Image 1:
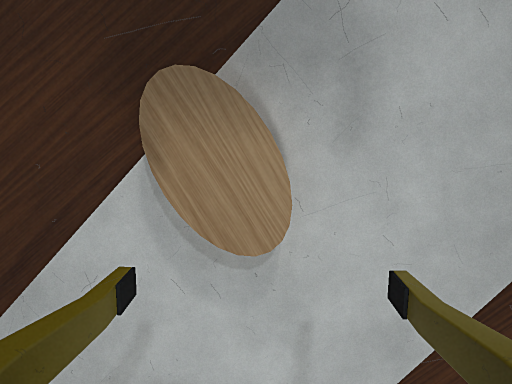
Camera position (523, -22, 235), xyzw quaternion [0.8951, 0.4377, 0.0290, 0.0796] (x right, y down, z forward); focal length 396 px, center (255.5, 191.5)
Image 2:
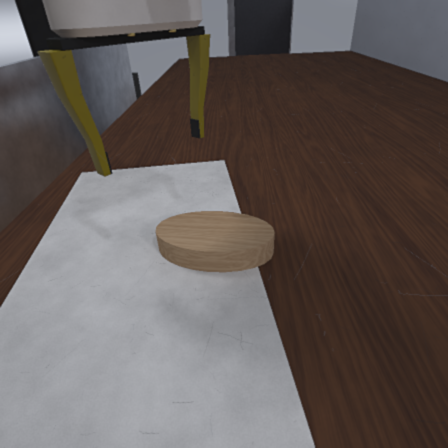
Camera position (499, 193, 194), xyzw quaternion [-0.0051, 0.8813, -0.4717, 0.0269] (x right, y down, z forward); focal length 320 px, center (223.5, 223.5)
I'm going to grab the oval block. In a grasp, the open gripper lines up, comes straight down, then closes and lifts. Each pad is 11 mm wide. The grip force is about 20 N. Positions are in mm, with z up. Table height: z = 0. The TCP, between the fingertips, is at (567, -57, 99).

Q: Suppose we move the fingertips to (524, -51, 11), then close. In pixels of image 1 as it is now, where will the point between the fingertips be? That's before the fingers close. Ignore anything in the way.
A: (223, 158)

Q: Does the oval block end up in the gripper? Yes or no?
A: Yes

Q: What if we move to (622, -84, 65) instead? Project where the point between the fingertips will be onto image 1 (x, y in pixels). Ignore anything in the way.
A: (289, 375)

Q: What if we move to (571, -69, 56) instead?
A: (247, 267)
